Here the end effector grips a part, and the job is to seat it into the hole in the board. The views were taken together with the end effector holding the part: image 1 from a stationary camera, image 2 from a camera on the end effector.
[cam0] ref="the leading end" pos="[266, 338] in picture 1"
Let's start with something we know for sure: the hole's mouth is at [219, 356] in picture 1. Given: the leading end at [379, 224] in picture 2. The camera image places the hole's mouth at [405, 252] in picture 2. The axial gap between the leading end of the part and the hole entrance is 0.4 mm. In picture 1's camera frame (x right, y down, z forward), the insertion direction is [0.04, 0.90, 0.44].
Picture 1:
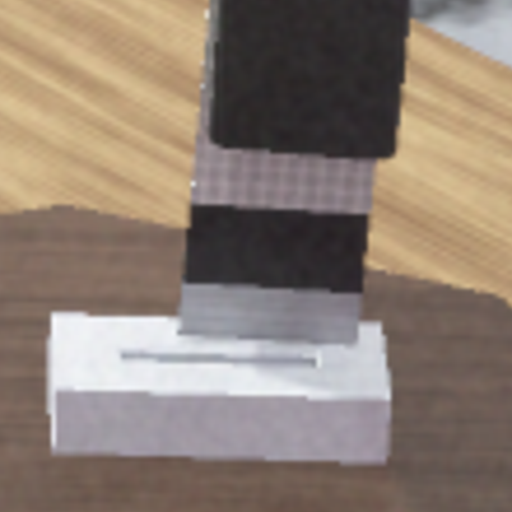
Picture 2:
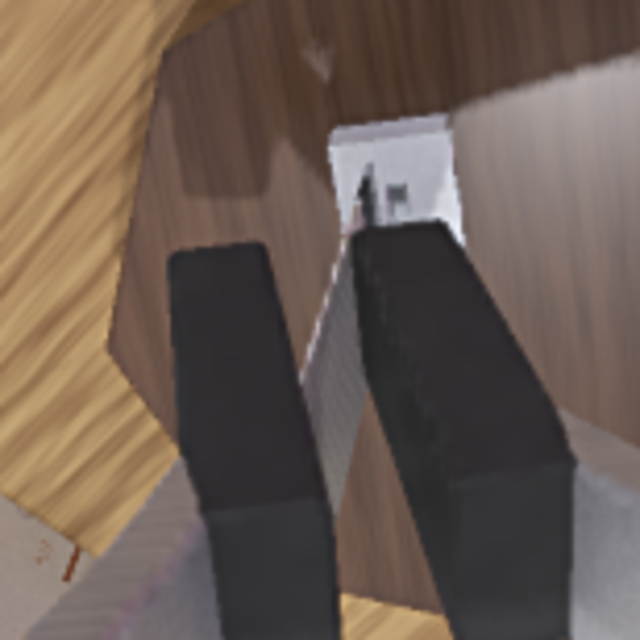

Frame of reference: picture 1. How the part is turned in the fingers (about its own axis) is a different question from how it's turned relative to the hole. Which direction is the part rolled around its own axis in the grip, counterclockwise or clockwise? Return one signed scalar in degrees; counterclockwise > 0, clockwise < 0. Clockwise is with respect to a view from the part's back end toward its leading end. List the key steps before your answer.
Across its leading end, its midline runs from [177, 332] to [356, 344]
Square in the fingers, that would run from [177, 329] to [356, 347]
So it's rolled about 5° counterclockwise
So: 5
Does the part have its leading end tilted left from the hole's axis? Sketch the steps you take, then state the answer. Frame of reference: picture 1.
Leading end at [266, 338]
10 mm back along its center line: [280, 207]
If it were straight, that would be at [274, 210]
The difference has a component of 5.5 px right
At about 14.86 px/mm, that's 5.5 / 14.86 = 0.4 mm
Its back end leans asin(0.4 / 10) = 2° that way, so its leading end points left
So: Yes
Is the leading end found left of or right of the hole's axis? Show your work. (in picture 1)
Leading end at [266, 338], hole at [219, 356]
Gap along the axis ≈ 0.4 mm
Pushed straight in, it lands at [266, 343]
Its miss has a component of 46.6 px right
Scale that way ≈ 14.75 px/mm
Offset = 46.6 / 14.75 = 3.2 mm
So: Right
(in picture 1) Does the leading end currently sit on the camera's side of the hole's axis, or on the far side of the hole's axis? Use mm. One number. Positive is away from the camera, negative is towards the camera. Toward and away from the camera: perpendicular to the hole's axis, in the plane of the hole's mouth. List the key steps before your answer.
Picture 1: leading end at [266, 338], hole at [219, 356]
Picture 2: leading end at [379, 224], hole at [405, 252]
Let g be the gap along the axis, d the offset away from picture 1's camera, and s the offset to the right in picture 1
s ≈ 3.2 mm
In picture 1 it looks 1.4 mm out along the axis: 0.88 g + 0.47 d = 1.4
In picture 2 it looks -2.6 mm across the axis (right is positive): -0.99 d - 0.12 s = -2.6
Solving: g = 0.4 mm, d = 2.2 mm
So: 2.2
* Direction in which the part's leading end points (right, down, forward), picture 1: [-0.01, 0.92, 0.40]
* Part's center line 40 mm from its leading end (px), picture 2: [322, 437]
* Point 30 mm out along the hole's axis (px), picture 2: [395, 416]
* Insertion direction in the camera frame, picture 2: [0.14, -0.37, 0.92]
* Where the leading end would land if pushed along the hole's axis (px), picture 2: [379, 222]
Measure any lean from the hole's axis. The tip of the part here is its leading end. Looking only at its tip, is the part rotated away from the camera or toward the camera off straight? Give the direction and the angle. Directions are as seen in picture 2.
Away from the camera, 2°
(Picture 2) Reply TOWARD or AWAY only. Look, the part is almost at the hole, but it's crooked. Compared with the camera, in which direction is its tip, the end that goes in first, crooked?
AWAY
